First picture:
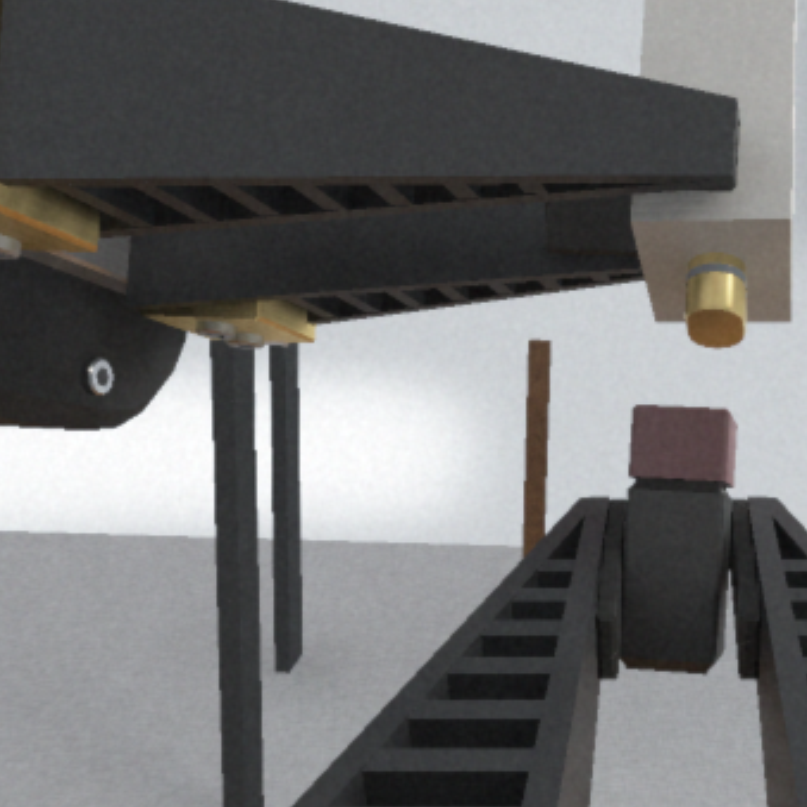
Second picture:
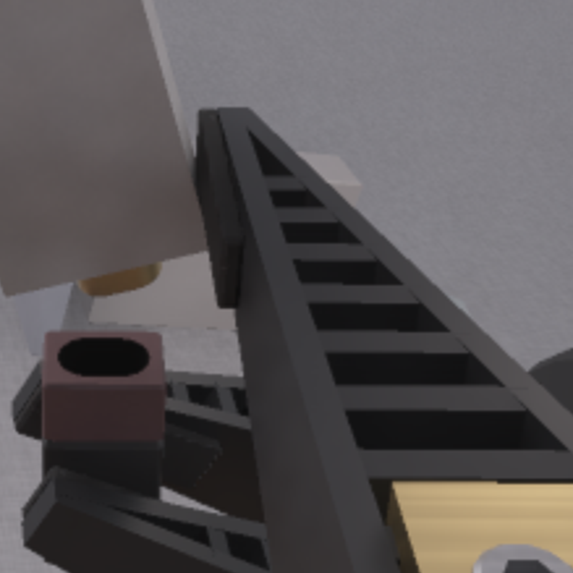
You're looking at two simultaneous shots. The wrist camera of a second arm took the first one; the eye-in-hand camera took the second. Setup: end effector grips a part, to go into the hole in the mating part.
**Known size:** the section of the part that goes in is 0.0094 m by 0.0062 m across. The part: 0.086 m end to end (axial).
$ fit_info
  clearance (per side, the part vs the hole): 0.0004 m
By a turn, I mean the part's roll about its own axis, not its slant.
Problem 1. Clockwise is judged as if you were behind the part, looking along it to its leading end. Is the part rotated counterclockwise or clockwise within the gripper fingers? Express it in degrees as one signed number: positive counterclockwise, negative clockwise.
0
